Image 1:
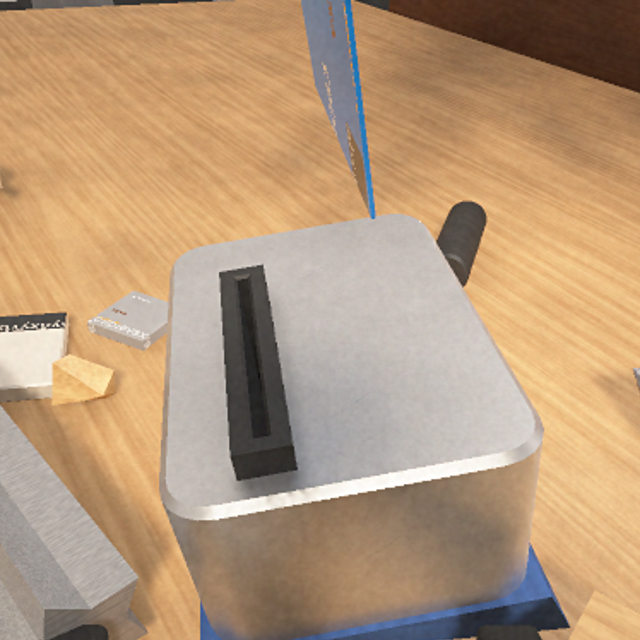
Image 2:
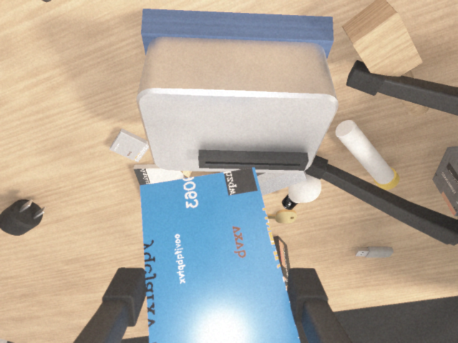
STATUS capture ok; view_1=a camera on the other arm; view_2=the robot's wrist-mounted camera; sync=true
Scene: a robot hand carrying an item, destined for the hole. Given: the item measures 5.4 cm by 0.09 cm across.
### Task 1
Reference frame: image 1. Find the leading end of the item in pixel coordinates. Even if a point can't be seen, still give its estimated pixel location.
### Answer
[342, 145]
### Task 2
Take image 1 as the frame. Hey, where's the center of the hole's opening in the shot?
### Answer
[249, 343]
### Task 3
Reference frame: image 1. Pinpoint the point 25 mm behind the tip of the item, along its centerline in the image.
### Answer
[324, 21]
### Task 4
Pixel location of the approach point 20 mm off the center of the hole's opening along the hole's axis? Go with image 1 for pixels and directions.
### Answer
[229, 254]
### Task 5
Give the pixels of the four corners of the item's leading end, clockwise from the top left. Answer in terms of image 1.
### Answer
[316, 89], [320, 88], [374, 214], [369, 215]
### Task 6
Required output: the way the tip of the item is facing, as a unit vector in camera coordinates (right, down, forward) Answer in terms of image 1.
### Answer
[0.16, 0.61, 0.78]
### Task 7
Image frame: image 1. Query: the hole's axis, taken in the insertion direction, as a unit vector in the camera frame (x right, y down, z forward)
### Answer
[0.12, 0.75, 0.65]
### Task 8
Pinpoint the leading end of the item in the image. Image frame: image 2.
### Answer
[198, 176]
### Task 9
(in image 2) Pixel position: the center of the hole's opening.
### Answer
[252, 164]
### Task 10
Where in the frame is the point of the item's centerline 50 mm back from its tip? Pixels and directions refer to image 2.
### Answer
[216, 287]
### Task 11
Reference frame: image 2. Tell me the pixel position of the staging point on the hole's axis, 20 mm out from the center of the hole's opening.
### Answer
[254, 194]
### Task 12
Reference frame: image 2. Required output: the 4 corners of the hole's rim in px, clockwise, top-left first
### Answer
[205, 162], [300, 164], [299, 166], [205, 164]
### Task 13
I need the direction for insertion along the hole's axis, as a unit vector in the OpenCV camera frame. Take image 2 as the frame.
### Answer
[0.00, -0.84, 0.54]
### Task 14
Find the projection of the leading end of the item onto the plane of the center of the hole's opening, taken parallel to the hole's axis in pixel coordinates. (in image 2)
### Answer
[200, 134]
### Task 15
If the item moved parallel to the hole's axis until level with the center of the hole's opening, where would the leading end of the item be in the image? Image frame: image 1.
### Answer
[352, 253]
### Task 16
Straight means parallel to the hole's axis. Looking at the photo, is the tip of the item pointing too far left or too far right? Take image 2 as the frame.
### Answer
It's pointing too far left.
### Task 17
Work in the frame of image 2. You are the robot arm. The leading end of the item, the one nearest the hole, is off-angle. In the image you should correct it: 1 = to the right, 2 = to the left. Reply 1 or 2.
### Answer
1
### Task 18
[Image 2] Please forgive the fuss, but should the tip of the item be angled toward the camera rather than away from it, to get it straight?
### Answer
No
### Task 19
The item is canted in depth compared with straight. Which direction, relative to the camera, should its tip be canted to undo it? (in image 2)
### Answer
Away from the camera
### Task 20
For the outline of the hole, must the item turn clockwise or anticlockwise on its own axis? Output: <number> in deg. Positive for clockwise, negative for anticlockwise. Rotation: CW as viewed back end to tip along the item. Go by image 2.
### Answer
+2
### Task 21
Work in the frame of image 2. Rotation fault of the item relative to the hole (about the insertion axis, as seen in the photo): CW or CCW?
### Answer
CCW
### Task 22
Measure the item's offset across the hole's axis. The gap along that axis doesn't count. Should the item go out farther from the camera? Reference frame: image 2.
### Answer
Yes
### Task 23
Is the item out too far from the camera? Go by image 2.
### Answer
No
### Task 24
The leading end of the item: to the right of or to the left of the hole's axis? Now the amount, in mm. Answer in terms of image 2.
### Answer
left, 28.4 mm
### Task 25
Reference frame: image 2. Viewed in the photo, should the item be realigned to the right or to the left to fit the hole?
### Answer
Right
